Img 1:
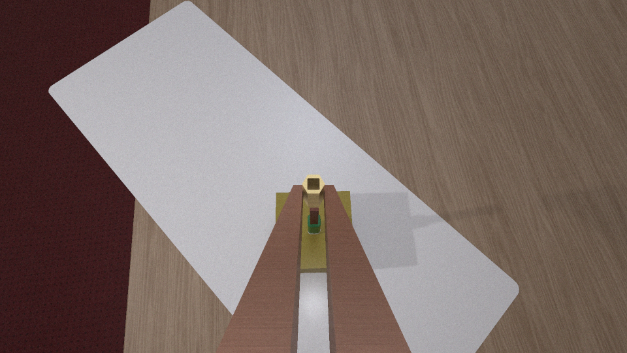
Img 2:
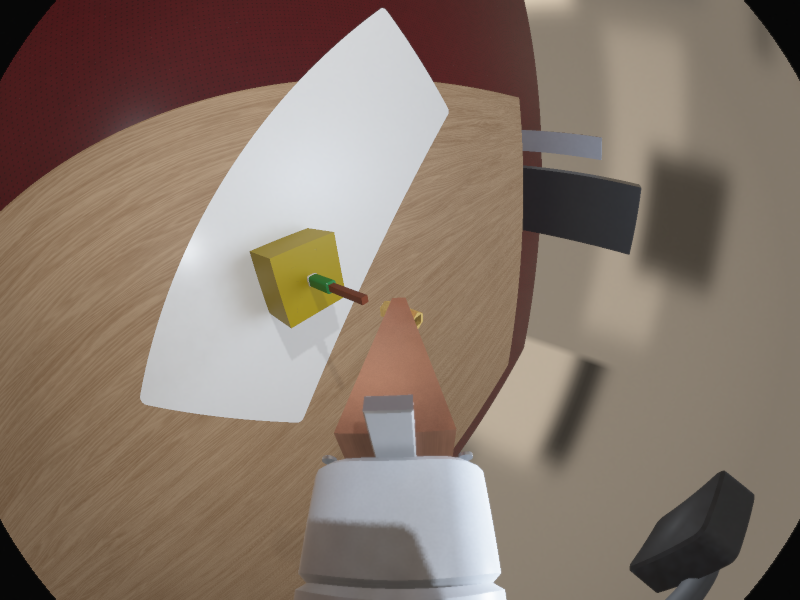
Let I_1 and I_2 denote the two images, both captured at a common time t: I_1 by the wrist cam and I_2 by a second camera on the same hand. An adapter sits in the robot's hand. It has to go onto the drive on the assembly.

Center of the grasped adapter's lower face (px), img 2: (385, 308)
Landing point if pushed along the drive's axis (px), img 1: (313, 208)
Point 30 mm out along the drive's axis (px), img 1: (314, 193)
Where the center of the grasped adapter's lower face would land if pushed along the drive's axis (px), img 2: (363, 300)
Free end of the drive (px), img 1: (314, 206)
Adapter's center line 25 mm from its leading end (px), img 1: (313, 185)

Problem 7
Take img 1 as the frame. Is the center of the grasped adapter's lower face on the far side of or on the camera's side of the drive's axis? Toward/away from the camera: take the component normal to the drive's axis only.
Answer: Camera's side
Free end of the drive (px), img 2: (365, 300)
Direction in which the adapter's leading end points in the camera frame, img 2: [-0.77, -0.26, 0.58]
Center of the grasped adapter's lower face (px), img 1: (313, 199)
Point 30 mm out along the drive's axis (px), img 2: (395, 311)

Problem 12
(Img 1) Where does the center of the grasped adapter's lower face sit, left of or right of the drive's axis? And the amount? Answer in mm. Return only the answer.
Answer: Left, 0.4 mm
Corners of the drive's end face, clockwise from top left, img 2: (361, 298), (367, 294), (368, 301), (362, 305)
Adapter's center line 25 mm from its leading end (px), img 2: (413, 319)

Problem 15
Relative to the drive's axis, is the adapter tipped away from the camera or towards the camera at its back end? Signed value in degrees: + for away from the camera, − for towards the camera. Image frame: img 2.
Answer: 0

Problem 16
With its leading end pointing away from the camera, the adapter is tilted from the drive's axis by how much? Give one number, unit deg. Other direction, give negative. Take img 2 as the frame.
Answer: 0

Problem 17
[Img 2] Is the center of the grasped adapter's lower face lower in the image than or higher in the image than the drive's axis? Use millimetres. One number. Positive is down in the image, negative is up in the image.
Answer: 0.4
